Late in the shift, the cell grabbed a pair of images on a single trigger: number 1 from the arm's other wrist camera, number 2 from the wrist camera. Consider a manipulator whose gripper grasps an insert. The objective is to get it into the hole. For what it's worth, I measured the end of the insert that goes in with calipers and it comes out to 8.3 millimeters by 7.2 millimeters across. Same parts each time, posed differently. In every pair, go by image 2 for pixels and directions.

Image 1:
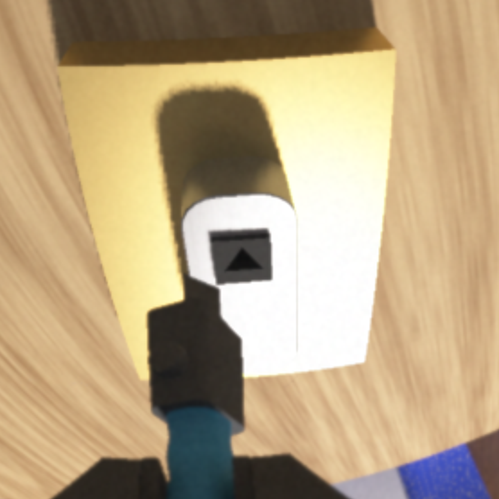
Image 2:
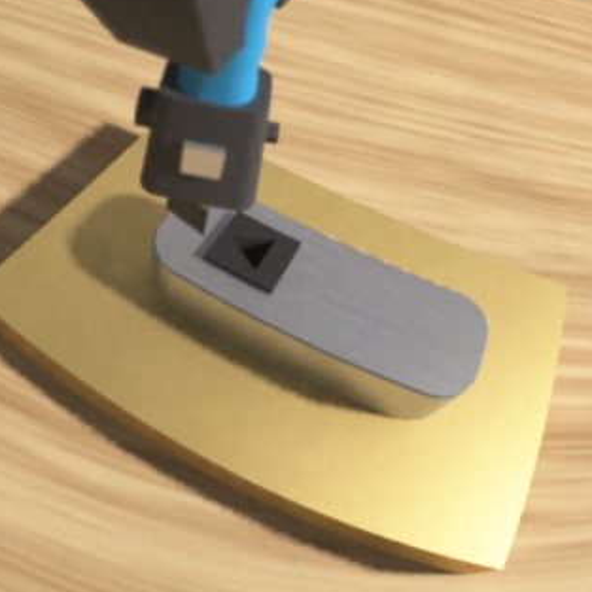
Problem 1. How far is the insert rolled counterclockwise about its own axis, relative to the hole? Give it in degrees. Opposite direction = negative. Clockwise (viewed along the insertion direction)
23
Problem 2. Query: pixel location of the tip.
[193, 214]
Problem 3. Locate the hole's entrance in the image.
[254, 249]

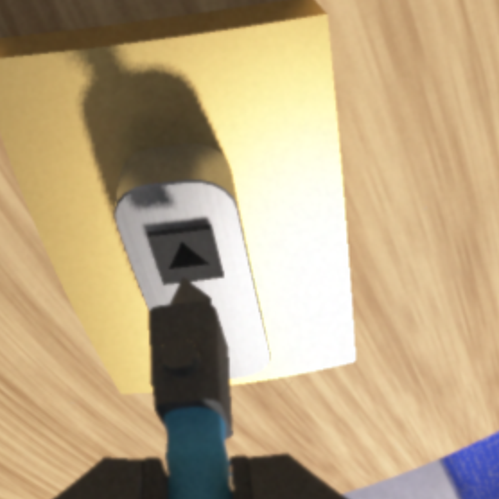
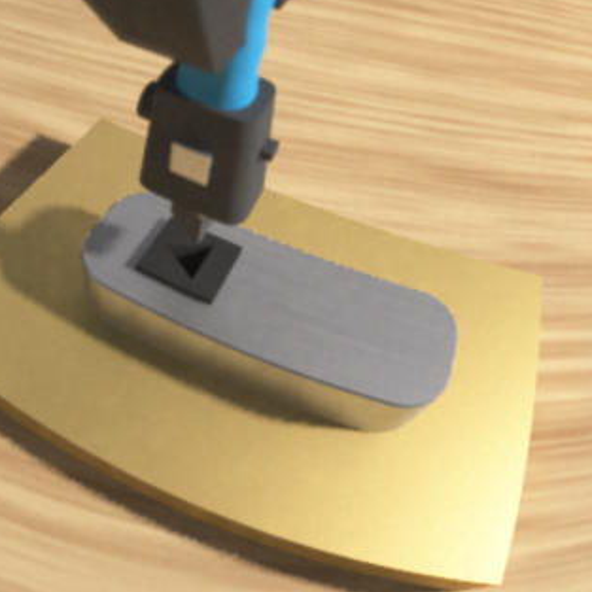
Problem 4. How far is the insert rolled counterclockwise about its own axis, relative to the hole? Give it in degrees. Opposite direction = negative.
0
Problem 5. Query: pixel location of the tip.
[195, 224]
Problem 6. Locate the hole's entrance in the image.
[190, 256]

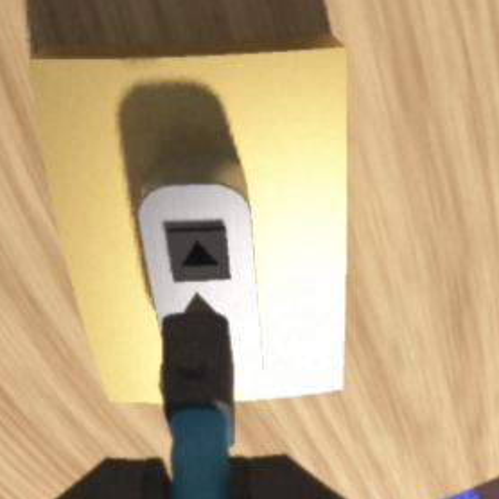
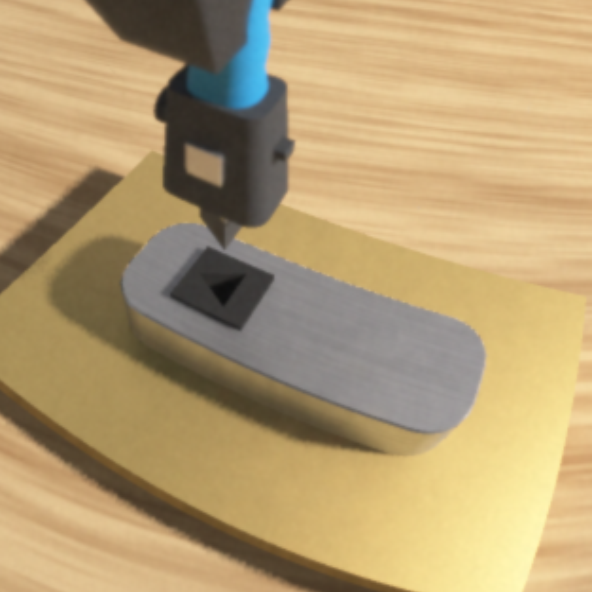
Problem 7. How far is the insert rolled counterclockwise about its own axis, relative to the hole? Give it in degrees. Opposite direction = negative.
0
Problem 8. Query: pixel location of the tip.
[224, 229]
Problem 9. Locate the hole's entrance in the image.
[223, 284]
